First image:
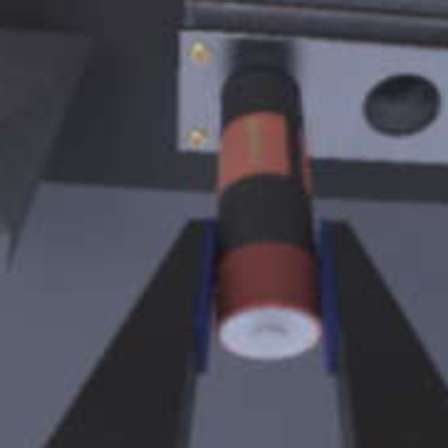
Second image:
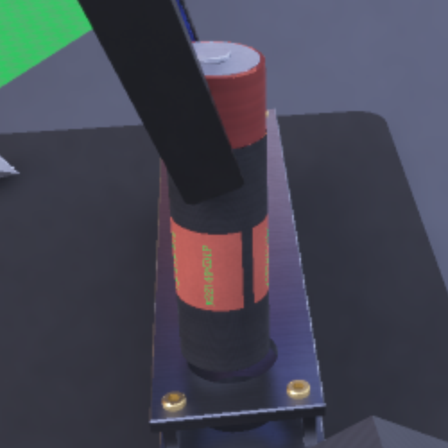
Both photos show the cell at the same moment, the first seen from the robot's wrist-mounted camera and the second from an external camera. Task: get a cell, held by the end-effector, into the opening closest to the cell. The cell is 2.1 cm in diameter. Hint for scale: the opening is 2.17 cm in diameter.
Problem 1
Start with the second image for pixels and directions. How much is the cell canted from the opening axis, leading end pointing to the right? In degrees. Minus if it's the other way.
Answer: -3.3
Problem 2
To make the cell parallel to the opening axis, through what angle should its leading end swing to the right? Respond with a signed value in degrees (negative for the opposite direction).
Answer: 3.3
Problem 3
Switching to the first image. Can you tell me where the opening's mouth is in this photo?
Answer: (260, 98)
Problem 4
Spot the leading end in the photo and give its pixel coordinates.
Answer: (261, 99)
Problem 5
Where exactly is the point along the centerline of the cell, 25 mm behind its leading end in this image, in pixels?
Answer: (263, 169)
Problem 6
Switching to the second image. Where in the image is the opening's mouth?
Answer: (232, 354)
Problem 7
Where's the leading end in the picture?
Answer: (225, 346)
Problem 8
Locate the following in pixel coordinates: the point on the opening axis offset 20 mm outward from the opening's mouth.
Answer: (224, 285)
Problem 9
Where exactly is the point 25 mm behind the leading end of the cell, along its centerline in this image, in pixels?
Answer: (221, 255)
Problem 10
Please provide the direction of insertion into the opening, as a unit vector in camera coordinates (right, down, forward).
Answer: [0.00, 0.79, 0.61]
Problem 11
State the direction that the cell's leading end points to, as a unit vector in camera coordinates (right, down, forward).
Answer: [-0.05, 0.81, 0.58]
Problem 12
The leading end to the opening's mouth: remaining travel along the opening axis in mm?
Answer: 2.6 mm
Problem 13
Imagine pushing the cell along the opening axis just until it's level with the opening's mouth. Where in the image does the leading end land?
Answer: (226, 355)
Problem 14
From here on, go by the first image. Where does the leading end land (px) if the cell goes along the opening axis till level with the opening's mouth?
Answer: (261, 93)
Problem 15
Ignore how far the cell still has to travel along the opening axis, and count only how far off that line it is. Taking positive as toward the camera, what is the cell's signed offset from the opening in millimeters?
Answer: +1.4 mm
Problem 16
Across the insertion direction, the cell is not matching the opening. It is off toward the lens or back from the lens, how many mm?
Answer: Toward the lens, 1.4 mm.
